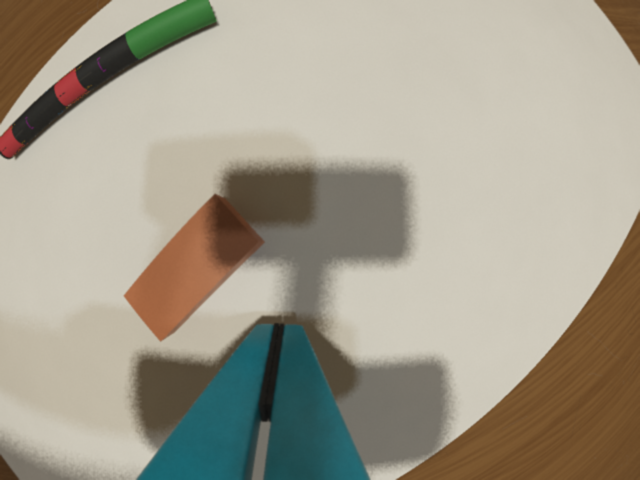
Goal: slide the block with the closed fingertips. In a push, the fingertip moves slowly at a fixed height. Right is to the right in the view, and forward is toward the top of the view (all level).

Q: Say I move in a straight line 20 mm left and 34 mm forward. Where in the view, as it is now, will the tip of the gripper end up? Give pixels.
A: (222, 232)

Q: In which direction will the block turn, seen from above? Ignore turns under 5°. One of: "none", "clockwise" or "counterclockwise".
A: counterclockwise

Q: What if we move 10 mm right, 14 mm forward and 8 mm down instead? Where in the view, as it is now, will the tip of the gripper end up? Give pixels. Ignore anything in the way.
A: (308, 286)
